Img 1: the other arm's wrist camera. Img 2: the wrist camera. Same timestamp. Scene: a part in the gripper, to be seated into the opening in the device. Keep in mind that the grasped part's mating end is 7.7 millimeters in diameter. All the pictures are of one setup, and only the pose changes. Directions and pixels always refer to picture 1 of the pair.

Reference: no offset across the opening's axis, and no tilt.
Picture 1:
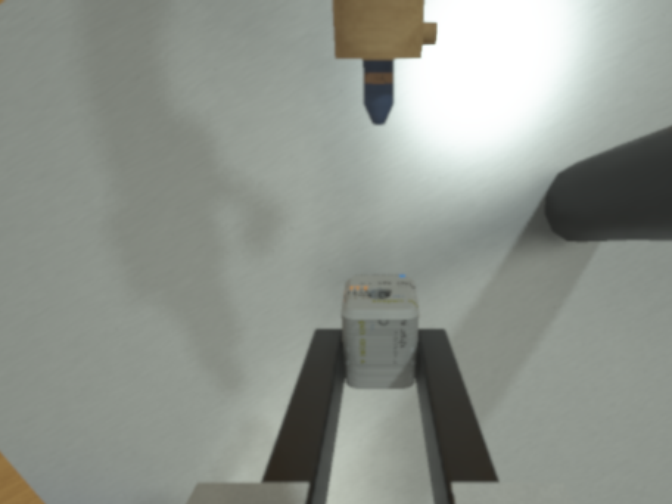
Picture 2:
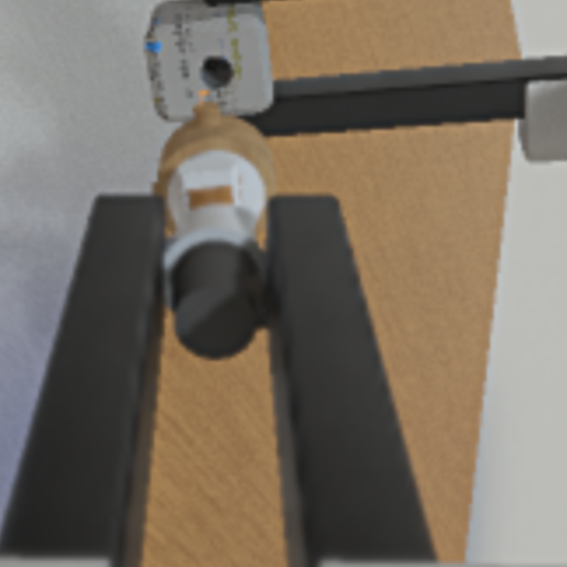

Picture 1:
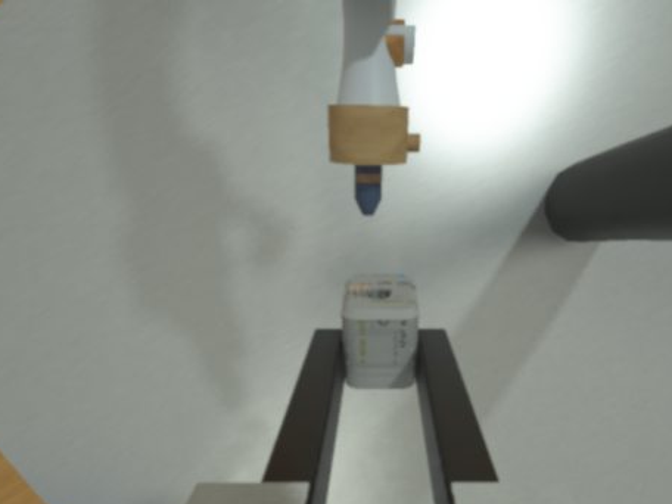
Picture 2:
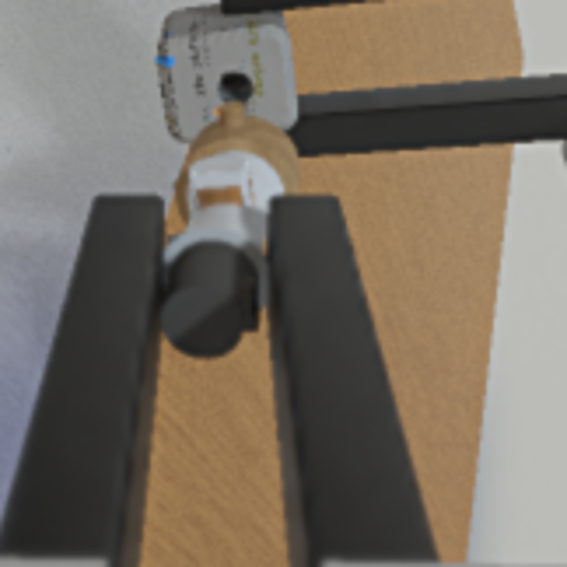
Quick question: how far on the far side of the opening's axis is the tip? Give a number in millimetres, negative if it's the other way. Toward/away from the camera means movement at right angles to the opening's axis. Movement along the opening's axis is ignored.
-1.9
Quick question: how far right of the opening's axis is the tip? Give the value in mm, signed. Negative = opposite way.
-3.2
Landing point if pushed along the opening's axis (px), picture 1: (369, 296)
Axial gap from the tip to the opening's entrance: 26.4 mm
